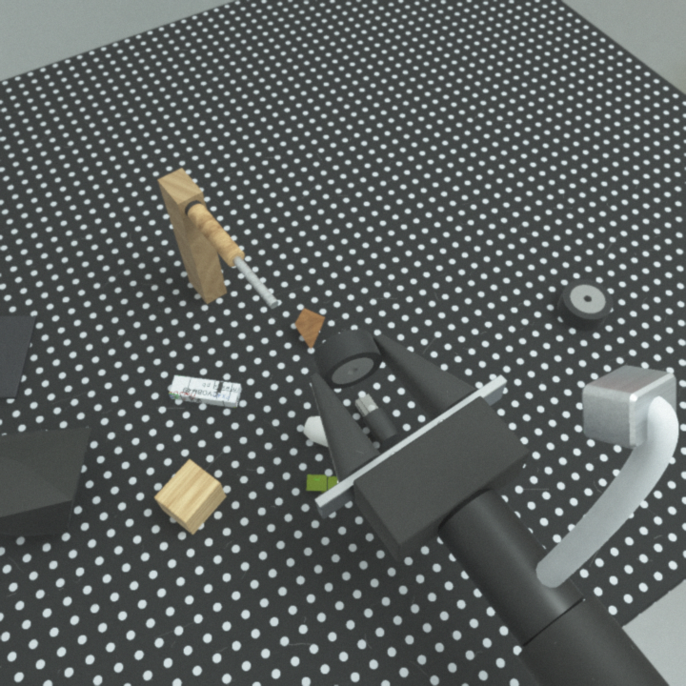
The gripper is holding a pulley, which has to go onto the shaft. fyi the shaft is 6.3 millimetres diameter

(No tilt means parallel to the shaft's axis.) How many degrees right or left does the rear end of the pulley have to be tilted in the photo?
14° right.
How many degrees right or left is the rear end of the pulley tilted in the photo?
14° left.
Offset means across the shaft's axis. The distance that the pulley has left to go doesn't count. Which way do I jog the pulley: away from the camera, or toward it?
toward
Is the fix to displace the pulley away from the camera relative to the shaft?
No
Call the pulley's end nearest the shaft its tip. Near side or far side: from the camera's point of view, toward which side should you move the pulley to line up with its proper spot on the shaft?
Near side
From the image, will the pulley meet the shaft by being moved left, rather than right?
Yes
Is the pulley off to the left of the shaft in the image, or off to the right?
It's off to the right.
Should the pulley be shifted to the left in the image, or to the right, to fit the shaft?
It should be shifted to the left.
